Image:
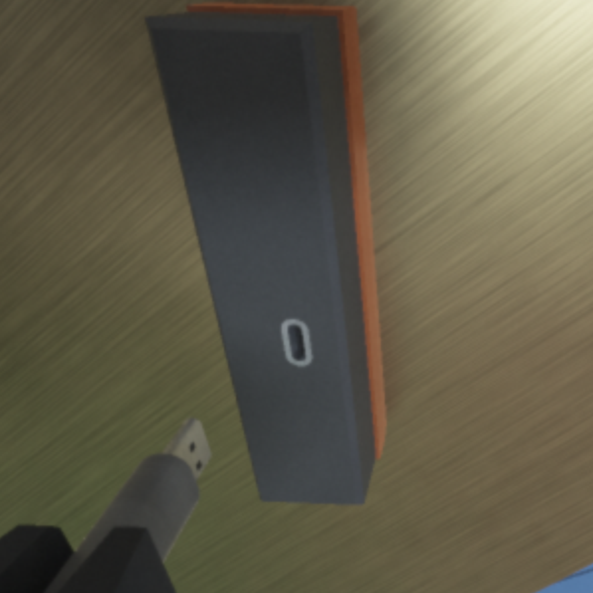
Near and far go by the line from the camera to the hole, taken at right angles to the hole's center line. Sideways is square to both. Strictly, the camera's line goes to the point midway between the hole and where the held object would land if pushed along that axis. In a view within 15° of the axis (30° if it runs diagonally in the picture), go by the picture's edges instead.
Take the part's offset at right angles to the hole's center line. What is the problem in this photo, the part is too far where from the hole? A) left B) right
A
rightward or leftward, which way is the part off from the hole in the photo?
leftward
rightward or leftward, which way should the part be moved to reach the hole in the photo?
rightward
